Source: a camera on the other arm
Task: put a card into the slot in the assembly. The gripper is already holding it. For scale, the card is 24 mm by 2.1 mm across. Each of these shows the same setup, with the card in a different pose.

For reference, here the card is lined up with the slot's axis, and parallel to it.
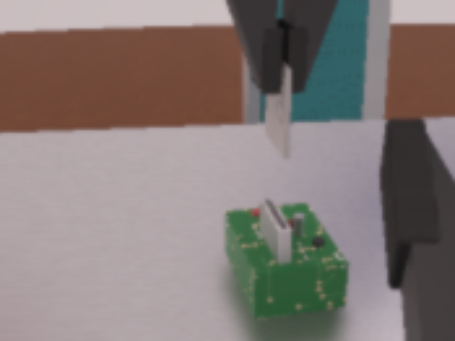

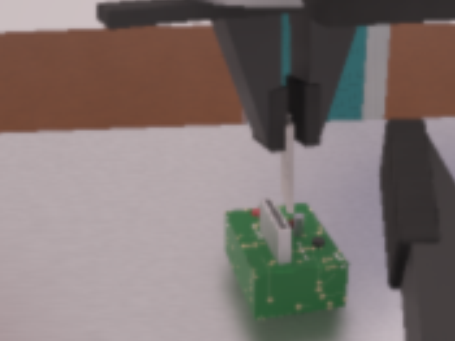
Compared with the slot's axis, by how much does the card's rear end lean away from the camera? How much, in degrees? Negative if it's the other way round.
3

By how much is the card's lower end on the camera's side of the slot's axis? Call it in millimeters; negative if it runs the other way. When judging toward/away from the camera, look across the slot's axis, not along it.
2.4

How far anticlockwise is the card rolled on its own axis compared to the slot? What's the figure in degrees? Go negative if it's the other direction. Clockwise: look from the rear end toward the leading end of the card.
-10

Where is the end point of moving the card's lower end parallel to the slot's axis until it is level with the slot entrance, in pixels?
[286, 216]

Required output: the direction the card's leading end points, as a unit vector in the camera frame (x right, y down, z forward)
[0.00, 0.95, 0.30]

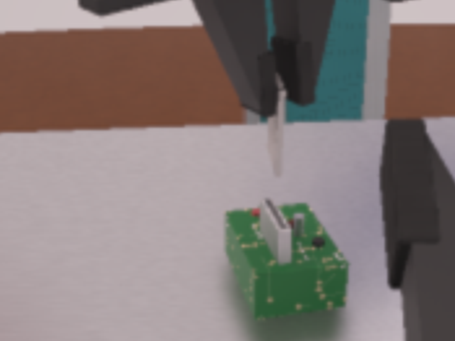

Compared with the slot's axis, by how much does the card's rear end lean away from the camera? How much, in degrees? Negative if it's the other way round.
-2

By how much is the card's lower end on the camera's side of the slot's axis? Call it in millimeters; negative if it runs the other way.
-3.2

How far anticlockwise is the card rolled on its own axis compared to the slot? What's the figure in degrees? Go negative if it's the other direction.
-8

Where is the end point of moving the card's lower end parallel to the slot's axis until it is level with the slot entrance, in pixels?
[272, 209]

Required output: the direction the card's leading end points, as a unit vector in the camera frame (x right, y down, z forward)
[-0.05, 0.92, 0.39]

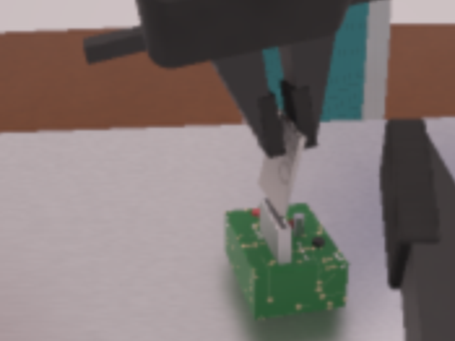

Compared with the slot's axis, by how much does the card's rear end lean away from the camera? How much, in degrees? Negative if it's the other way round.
-2

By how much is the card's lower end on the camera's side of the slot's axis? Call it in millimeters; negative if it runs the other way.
-4.6

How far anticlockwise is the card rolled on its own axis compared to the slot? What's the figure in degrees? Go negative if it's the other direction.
6

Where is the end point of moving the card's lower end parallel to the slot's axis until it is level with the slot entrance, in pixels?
[270, 207]

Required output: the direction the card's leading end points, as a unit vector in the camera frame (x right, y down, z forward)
[-0.23, 0.90, 0.37]

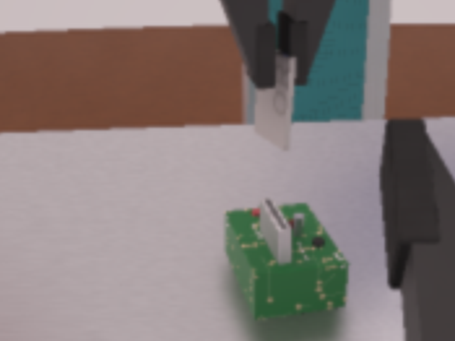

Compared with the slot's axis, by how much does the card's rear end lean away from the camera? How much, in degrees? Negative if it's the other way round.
5

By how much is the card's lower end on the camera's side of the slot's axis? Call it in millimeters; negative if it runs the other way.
1.2

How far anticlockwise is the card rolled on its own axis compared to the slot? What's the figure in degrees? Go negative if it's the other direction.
11

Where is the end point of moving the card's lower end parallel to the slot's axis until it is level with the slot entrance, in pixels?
[269, 214]

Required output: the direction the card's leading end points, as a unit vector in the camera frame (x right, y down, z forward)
[-0.07, 0.96, 0.26]

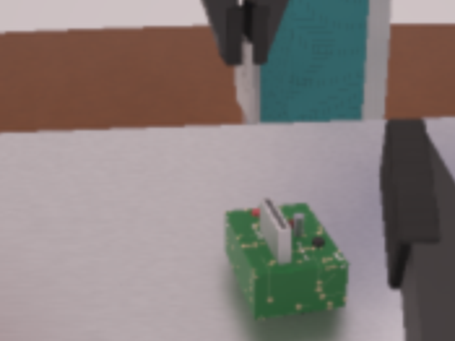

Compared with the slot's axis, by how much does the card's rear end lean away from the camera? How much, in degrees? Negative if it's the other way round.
-6

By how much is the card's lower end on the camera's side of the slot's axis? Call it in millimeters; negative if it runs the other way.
-32.8

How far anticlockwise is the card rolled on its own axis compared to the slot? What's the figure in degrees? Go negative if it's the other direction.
0

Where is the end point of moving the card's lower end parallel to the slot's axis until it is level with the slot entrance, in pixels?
[245, 176]

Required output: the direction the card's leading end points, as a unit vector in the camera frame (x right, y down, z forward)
[0.03, 0.90, 0.44]

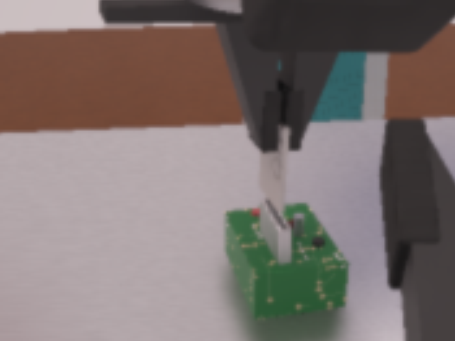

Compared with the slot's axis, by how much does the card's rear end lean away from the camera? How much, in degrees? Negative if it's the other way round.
2

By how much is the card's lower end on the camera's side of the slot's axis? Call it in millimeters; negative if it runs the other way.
-6.8

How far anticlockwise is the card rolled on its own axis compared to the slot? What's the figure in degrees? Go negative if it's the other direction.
3

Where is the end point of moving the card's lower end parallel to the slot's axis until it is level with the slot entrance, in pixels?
[270, 204]

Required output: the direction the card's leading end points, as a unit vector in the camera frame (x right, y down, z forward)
[-0.07, 0.95, 0.31]

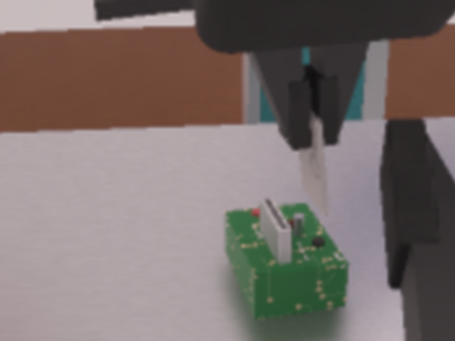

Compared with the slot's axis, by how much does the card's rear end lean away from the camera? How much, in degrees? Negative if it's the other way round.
1

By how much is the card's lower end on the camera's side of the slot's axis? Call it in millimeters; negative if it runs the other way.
23.5

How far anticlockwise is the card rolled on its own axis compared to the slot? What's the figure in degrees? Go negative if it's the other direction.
-1

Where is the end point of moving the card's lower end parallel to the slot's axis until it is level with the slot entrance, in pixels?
[313, 246]

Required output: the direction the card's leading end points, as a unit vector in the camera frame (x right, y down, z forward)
[0.10, 0.94, 0.33]
